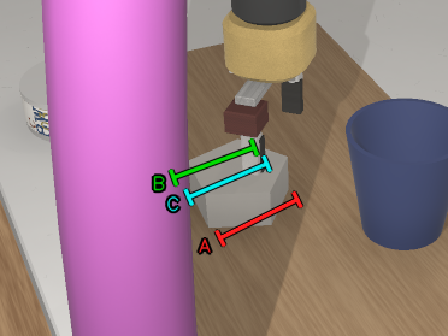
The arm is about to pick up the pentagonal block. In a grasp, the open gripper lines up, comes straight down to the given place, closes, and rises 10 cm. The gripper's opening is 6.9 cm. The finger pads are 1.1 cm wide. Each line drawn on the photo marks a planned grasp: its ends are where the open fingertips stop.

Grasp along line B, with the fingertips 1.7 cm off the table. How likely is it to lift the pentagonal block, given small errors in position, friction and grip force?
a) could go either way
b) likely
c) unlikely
b
